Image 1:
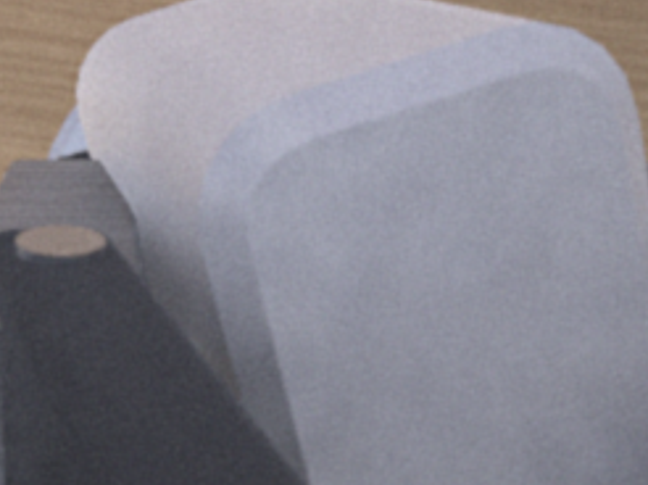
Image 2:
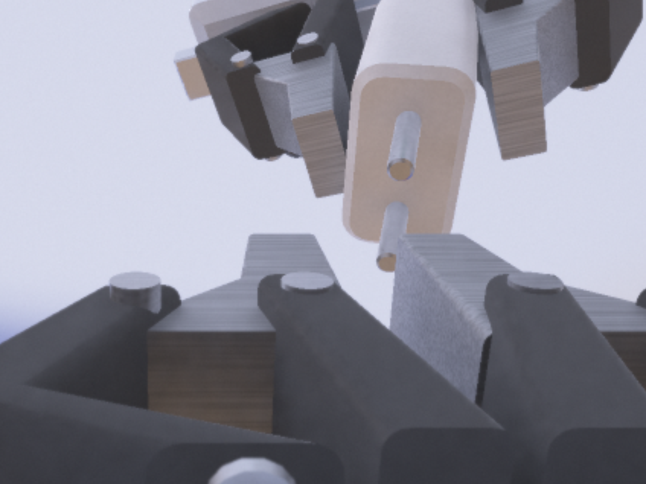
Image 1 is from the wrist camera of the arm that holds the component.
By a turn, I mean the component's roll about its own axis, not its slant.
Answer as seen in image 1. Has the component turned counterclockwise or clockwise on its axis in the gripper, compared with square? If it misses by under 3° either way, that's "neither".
Counterclockwise
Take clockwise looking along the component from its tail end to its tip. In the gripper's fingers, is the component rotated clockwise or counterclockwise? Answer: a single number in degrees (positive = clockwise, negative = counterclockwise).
-17
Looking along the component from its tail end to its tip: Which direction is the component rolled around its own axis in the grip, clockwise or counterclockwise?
Counterclockwise
